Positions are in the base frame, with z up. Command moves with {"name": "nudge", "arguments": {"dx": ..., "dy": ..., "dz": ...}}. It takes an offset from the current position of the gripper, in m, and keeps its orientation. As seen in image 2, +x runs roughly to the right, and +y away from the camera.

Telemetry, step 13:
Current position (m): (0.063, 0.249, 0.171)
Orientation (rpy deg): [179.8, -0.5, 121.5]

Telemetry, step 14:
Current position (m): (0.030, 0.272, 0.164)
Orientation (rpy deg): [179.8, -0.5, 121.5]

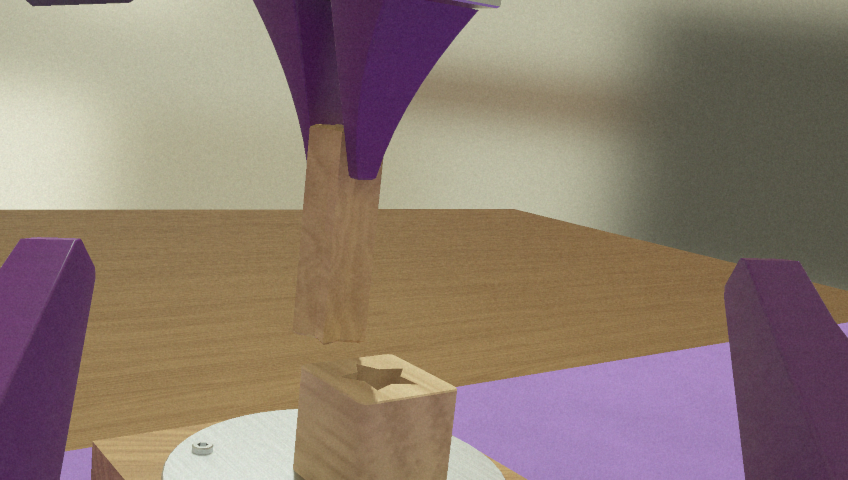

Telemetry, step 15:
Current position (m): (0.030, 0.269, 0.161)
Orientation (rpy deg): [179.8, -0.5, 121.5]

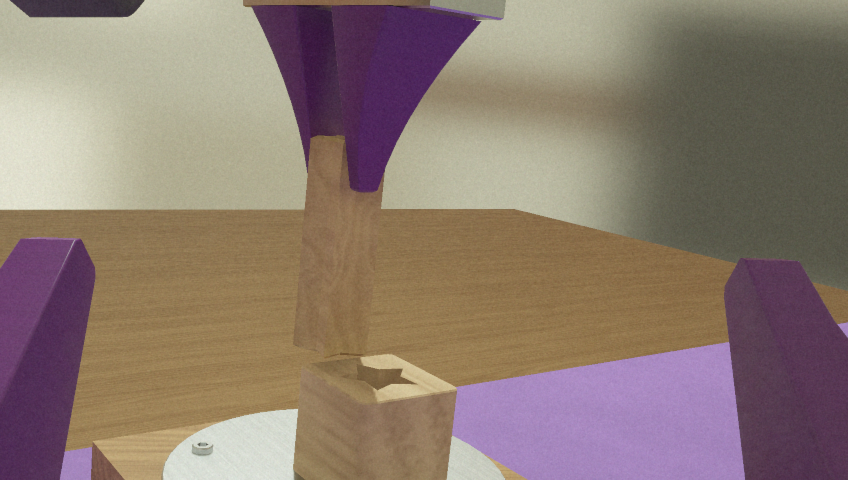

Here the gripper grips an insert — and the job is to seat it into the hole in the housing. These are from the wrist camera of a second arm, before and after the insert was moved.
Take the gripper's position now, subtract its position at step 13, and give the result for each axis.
(-0.033, 0.020, -0.010)

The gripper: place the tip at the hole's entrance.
{"name": "nudge", "arguments": {"dx": 0.013, "dy": -0.012, "dz": -0.003}}
